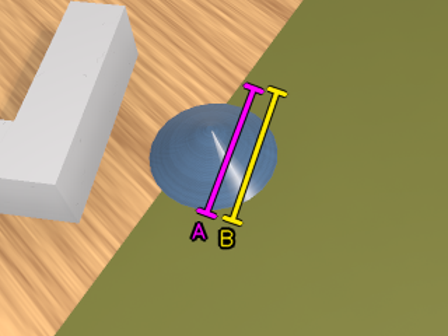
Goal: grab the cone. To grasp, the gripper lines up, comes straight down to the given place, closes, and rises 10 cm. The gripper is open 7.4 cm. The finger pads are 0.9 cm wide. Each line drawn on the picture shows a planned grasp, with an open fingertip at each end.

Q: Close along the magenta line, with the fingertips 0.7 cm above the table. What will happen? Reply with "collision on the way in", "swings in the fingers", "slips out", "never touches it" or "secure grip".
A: slips out
